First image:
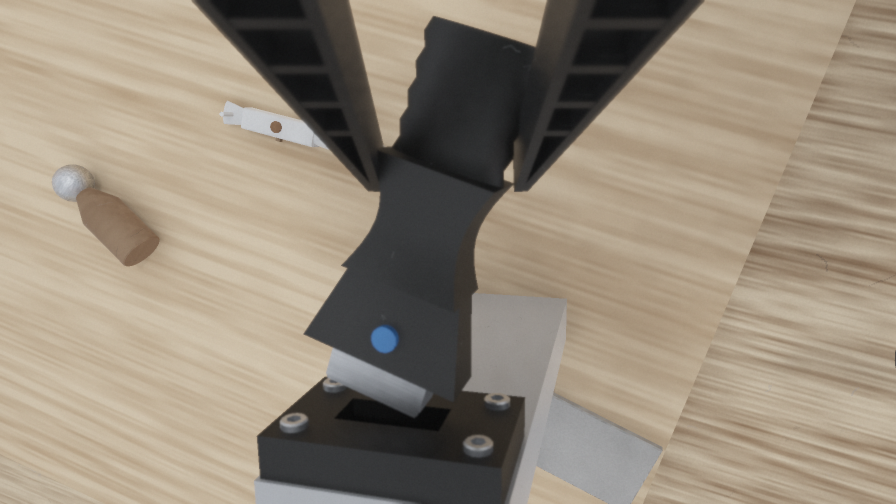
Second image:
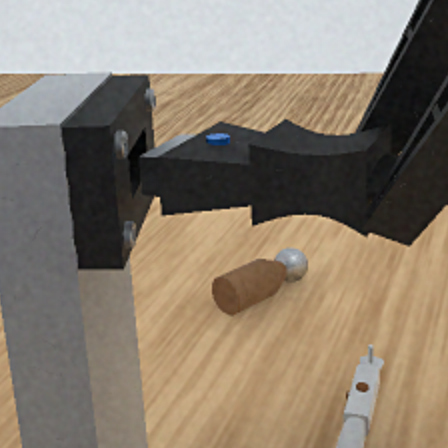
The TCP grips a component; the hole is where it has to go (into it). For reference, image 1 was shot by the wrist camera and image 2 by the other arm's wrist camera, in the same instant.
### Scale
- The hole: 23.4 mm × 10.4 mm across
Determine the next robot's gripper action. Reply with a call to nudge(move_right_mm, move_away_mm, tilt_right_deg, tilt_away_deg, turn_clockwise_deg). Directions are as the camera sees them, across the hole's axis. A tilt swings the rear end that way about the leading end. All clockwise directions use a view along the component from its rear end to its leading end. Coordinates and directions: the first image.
nudge(3.1, -3.3, -17, 8, -3)
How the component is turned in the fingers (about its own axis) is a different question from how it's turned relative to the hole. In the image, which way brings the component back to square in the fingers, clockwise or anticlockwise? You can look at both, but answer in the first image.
anticlockwise
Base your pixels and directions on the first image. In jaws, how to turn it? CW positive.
-18°
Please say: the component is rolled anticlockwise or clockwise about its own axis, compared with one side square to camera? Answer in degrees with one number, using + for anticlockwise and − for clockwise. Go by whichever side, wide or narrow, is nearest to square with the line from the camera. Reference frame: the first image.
-16
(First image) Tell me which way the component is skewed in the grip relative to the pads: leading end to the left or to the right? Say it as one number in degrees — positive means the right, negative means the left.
-17
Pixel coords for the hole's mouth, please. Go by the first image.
(393, 413)
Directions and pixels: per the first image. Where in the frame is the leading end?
(378, 389)
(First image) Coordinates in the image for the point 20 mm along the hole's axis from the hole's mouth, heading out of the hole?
(390, 325)
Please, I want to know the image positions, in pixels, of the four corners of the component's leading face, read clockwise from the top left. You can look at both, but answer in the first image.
(327, 377), (345, 362), (428, 400), (414, 417)
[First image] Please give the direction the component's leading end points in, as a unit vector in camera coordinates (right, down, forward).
[-0.29, 0.91, 0.29]
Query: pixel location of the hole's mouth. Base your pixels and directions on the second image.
(138, 161)
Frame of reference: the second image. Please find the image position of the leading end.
(160, 163)
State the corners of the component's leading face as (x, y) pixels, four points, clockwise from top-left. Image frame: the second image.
(138, 156), (178, 135), (180, 169), (141, 193)
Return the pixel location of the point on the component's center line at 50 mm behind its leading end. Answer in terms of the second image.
(372, 176)
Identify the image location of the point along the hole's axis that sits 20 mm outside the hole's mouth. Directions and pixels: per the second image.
(224, 158)
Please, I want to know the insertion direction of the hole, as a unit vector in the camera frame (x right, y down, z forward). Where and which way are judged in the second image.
[-0.99, 0.03, 0.14]
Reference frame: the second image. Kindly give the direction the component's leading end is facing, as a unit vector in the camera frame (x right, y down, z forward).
[-0.90, -0.06, 0.44]
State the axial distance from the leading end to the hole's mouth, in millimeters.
4.5 mm
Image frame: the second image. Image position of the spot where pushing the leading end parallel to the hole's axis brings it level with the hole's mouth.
(142, 163)
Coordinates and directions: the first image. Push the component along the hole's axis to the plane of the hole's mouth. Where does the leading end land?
(379, 407)
